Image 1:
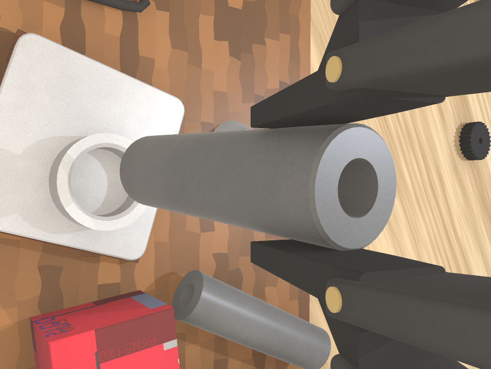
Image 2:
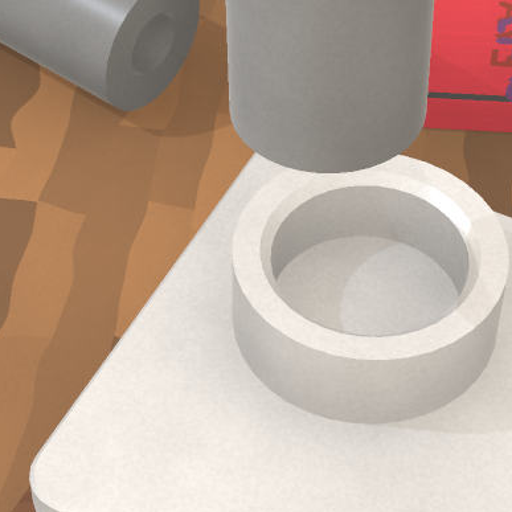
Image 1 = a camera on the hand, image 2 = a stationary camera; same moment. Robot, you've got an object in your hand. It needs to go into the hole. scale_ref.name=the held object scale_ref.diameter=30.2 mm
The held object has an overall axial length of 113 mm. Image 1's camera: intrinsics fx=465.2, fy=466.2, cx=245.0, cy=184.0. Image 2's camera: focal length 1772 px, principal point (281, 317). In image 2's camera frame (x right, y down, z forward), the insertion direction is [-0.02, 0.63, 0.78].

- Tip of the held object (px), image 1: (153, 170)
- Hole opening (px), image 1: (108, 181)
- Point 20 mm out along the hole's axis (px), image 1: (122, 181)
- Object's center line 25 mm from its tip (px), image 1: (181, 173)
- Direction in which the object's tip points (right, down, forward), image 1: [-0.58, -0.06, 0.81]
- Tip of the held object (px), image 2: (327, 106)
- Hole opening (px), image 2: (370, 250)
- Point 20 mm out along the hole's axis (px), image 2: (377, 169)
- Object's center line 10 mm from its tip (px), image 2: (328, 55)
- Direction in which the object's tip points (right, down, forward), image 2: [0.01, 0.68, 0.73]
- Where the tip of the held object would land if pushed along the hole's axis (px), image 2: (319, 263)
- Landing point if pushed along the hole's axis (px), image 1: (124, 172)

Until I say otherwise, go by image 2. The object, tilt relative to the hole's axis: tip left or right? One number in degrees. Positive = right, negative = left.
2

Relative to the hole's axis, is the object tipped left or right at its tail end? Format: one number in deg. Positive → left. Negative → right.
2

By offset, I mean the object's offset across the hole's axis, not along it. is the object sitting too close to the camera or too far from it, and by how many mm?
too close to the camera, 3.8 mm

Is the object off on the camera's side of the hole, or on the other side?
the camera's side

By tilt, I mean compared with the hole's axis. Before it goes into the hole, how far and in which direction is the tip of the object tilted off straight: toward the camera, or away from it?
4° toward the camera

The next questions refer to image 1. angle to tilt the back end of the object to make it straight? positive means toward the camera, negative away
+2°

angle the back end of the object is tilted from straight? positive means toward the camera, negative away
-2°
